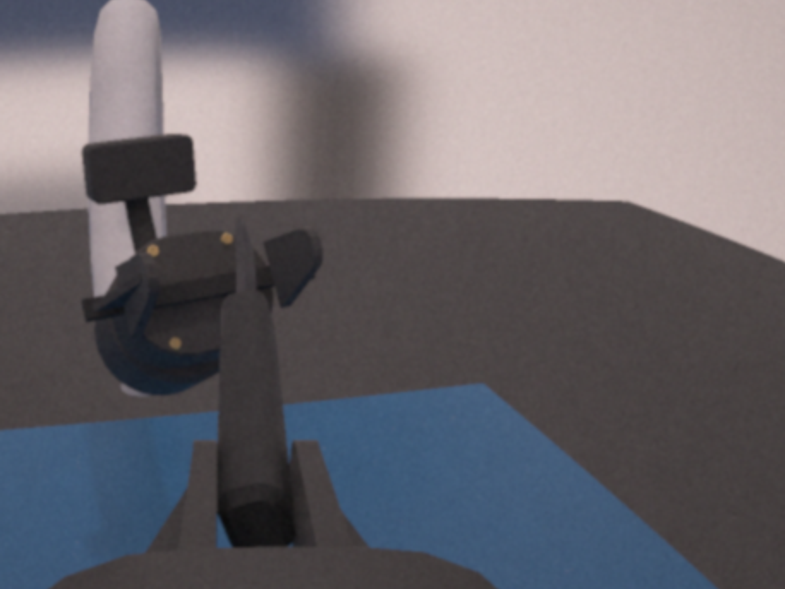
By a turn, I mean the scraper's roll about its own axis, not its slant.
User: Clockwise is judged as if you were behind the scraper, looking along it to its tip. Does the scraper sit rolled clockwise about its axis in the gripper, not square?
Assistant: No

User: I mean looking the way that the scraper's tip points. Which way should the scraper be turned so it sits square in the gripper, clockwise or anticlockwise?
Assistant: Clockwise
